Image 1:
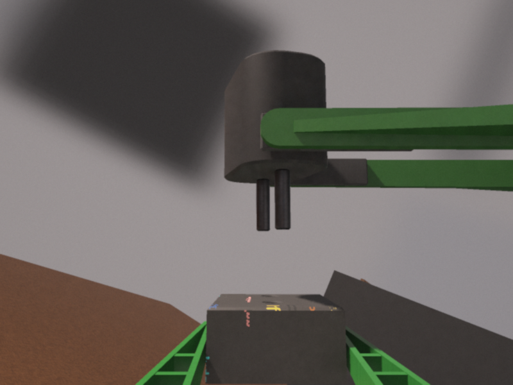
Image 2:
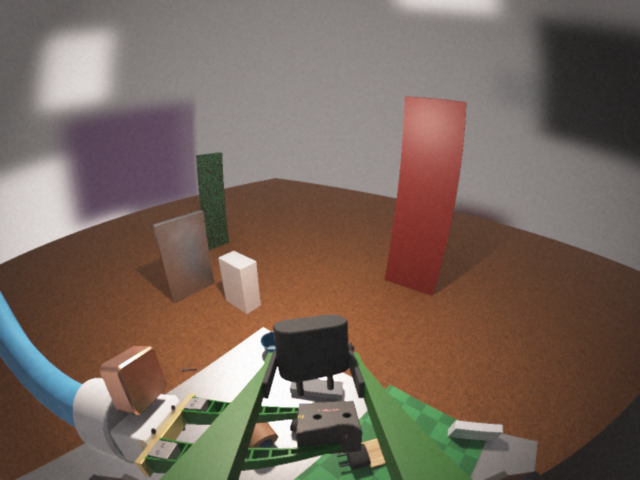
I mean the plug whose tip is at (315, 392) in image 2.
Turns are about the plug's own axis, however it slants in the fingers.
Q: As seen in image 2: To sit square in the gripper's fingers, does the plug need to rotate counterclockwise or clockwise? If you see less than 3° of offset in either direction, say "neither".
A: Clockwise
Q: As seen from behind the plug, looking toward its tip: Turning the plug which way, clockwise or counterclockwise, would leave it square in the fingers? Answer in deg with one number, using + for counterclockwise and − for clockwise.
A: -15
